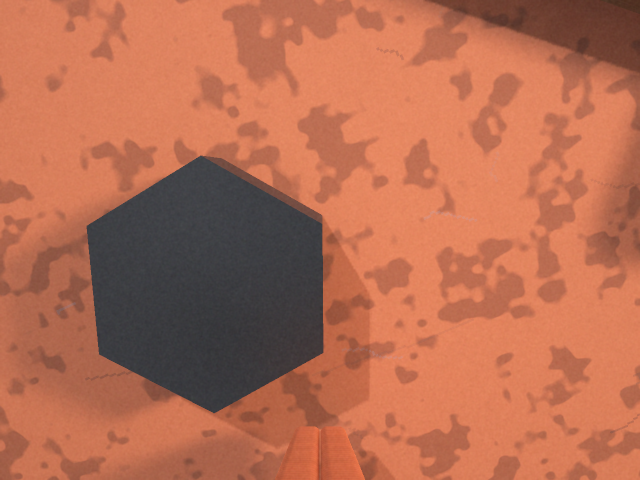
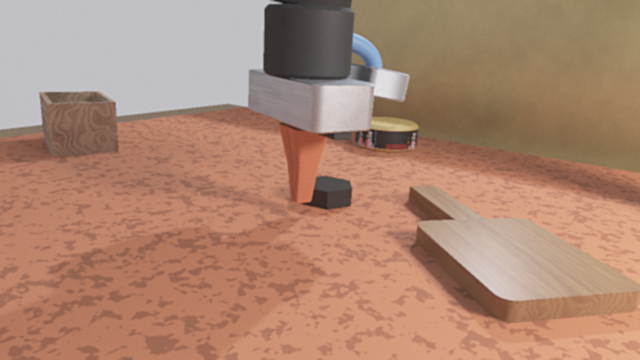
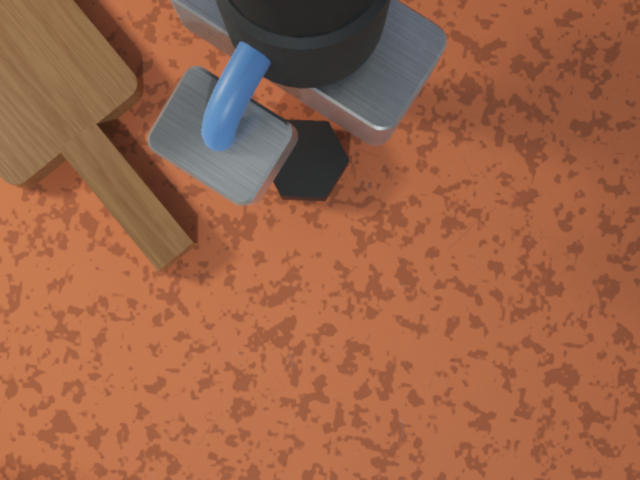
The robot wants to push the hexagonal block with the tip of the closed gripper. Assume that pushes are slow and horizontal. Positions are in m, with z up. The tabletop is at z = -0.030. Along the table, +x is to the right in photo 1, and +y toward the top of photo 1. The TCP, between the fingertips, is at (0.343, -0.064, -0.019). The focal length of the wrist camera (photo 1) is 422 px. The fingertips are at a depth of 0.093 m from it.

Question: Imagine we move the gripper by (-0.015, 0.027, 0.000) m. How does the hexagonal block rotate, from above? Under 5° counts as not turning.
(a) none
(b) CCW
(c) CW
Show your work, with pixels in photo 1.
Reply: The push goes from (320, 453) to (248, 336).
In photo 1, it goes mostly up.
The center of mass is at (218, 280). Projected to the push's height, it's at (214, 283).
The push's line passes through the center of mass.
Pushing up, through the center of mass, slides it with almost no turn.
Answer: a

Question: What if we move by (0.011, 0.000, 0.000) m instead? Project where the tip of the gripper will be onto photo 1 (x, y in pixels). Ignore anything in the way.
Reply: (369, 455)
